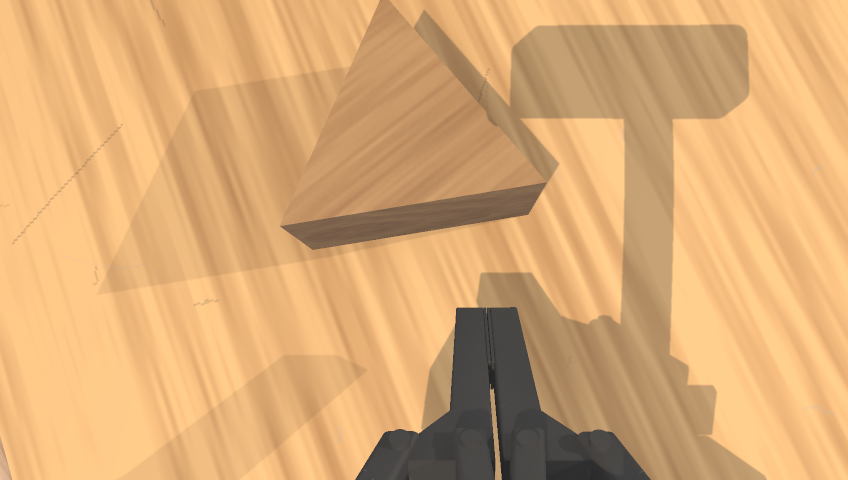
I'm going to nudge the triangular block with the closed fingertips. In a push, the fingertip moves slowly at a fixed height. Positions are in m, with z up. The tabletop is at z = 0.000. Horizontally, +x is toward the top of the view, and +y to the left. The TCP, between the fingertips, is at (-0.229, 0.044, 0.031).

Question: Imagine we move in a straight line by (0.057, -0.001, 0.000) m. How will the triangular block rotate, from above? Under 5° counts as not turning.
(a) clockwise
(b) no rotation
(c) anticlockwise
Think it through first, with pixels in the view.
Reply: The push goes from (486, 321) to (484, 125).
In the view, it goes mostly up.
The center of mass is at (407, 154). Projected to the push's height, it's at (405, 143).
The push's line passes right of the center of mass.
Pushing up, right of the center of mass, turns it counterclockwise.
Answer: c
